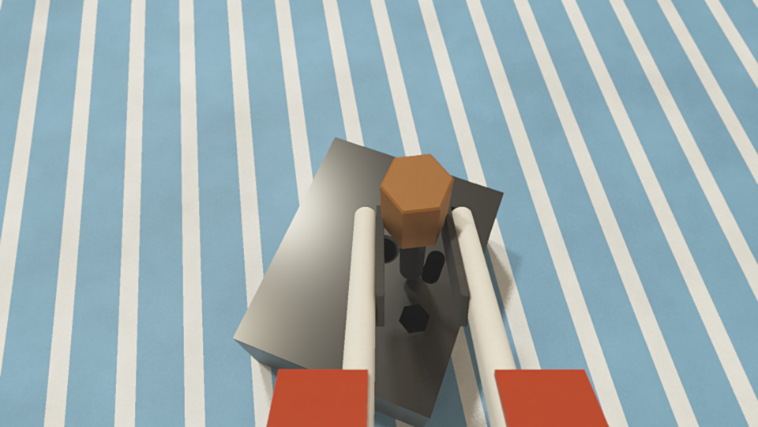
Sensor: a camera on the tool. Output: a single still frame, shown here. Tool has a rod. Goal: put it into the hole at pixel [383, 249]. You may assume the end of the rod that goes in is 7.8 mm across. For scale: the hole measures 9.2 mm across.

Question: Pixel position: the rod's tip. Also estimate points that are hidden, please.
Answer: (411, 269)
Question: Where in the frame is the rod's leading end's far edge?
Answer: (411, 261)
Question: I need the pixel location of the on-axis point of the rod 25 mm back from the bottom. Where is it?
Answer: (413, 239)
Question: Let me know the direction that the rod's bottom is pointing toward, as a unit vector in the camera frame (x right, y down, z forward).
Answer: [0.03, 0.44, 0.90]
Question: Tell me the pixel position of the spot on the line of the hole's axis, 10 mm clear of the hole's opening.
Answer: (383, 237)
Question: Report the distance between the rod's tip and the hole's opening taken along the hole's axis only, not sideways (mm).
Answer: 6
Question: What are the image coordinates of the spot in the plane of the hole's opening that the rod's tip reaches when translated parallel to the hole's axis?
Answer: (410, 276)
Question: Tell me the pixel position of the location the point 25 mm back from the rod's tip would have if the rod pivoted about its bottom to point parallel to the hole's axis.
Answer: (415, 239)
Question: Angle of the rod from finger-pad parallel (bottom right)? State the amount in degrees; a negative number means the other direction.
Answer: 2
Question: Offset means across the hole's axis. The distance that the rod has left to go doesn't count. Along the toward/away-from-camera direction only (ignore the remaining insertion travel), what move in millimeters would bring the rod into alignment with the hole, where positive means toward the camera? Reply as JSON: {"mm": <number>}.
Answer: {"mm": -9}
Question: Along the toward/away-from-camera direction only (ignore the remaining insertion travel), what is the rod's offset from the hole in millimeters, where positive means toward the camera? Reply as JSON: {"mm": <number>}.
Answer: {"mm": 9}
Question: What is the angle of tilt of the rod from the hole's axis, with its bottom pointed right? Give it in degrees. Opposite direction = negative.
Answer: 2
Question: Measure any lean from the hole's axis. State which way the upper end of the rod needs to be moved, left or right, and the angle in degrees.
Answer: Right, 2 degrees
